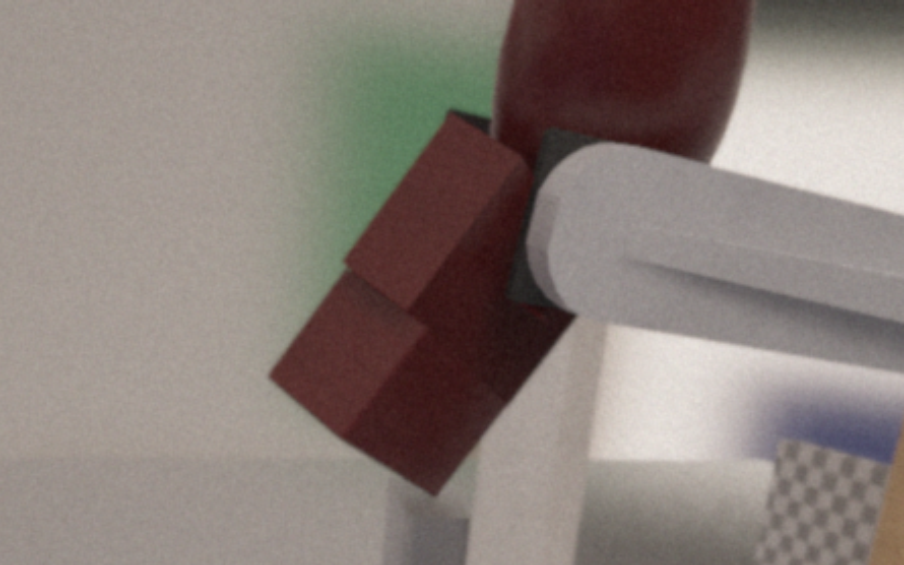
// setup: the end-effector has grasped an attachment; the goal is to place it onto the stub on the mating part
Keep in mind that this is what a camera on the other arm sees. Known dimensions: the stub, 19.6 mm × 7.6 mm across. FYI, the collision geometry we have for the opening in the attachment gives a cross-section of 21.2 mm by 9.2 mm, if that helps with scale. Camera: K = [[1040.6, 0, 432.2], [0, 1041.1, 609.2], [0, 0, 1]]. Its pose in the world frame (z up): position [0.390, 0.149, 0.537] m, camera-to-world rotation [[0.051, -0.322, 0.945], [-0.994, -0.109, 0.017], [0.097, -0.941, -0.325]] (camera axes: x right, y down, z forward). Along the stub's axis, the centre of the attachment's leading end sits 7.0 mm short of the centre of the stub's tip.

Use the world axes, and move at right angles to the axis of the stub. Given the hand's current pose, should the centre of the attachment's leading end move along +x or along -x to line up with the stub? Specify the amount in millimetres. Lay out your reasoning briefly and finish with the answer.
Move right ≈ 8.8 mm, along [0.07, -1.00, 0.00]
Move farther from the camera ≈ 6.5 mm, along [1.00, 0.07, 0.00]
x: 8.8 × 0.07 + 6.5 × 1.0 = 7.1 mm
Answer: +x, 7.1 mm
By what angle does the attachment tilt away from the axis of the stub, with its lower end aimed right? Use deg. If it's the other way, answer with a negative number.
-33
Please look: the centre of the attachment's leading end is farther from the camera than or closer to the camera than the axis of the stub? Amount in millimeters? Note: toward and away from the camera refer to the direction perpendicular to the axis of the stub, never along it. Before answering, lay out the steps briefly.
Lower end at (356, 441), stub at (427, 496)
Gap along the axis ≈ 7.0 mm
Pushed straight on, it lands at (352, 502)
Its miss has a component of 12.8 px closer to the camera
Scale that way ≈ 1.95 px/mm
Offset = 12.8 / 1.95 = 6.6 mm
Answer: Closer, 6.6 mm
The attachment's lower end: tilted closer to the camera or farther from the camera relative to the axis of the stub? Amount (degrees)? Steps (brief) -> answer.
If it were straight, the attachment would be seen about 80° from end-on
It's seen about 86° from end-on
Its rear end leans 86 - 80 = 6° farther from the camera, so its lower end points closer to the camera
Answer: Closer, 6 degrees
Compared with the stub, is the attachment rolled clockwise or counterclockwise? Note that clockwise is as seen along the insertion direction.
Clockwise
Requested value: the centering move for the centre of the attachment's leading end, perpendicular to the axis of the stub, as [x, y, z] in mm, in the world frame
[7.1, -8.3, 0.0]
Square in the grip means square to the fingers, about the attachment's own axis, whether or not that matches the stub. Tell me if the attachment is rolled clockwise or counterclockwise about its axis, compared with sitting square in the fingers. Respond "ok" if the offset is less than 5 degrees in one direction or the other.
Counterclockwise
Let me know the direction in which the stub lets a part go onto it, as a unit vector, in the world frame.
[0.00, 0.00, -1.00]
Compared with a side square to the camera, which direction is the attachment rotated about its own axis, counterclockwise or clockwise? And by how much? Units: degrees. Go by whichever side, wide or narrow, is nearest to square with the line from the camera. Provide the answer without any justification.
Clockwise, 32 degrees
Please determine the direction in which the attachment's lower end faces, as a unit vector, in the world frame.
[-0.14, 0.53, -0.84]
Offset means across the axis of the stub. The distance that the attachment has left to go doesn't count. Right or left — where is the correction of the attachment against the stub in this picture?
Right
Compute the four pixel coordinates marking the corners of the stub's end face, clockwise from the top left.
(387, 476), (445, 480), (473, 519), (406, 515)
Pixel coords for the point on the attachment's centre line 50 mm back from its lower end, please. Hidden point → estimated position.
(643, 62)
